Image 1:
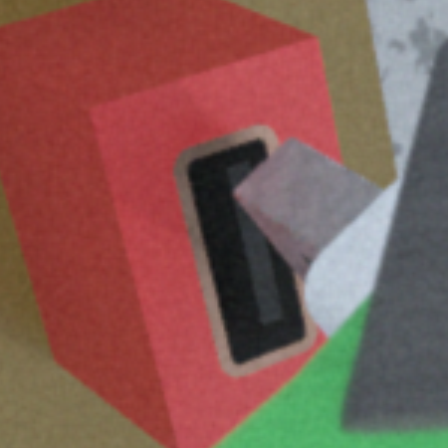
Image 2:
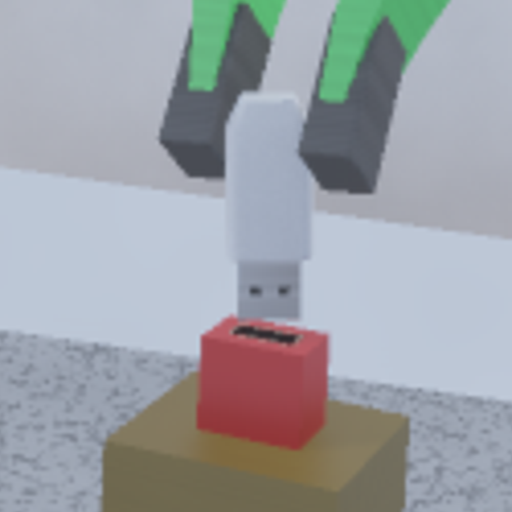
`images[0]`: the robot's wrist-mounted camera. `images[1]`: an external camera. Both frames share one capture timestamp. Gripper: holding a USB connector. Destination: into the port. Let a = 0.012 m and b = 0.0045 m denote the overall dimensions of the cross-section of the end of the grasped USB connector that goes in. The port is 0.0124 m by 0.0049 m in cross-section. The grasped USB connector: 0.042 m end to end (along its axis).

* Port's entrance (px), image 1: [248, 253]
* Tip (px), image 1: [320, 238]
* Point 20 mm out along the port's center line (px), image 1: [437, 364]
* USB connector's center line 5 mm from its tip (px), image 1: [367, 269]
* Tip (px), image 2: [269, 316]
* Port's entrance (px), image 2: [266, 334]
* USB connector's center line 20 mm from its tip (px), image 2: [269, 213]
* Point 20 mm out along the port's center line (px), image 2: [271, 232]
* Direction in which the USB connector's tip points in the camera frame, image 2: [0.00, 0.99, 0.13]
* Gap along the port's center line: 4.6 mm
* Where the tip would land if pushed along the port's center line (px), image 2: [268, 340]
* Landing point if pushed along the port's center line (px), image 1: [280, 217]
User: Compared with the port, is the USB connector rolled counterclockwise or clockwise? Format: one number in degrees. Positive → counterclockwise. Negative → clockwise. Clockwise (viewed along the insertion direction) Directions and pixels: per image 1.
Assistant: 26
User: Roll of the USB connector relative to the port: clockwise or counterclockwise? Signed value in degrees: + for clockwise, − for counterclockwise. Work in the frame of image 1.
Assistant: -26
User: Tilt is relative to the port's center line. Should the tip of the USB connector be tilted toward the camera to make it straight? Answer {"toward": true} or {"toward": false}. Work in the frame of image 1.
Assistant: {"toward": false}
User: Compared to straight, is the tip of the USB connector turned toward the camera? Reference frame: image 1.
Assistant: Yes
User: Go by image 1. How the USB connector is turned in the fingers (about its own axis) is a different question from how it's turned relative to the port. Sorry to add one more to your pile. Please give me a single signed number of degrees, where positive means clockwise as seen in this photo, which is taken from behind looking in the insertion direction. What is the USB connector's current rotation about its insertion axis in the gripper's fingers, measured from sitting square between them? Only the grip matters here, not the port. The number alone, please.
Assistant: -26
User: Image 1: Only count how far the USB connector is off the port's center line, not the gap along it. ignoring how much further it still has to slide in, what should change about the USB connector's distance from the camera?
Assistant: make it closer
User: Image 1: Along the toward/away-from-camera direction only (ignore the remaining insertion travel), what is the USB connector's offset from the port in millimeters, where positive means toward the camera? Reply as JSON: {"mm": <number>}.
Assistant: {"mm": -0.7}
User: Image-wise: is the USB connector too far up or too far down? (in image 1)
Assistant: Too far up
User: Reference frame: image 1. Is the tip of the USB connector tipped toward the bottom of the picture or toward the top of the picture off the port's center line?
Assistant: Up
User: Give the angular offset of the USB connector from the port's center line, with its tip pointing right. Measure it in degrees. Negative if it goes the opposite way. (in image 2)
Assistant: 3
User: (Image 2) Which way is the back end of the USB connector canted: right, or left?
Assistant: It's canted left.
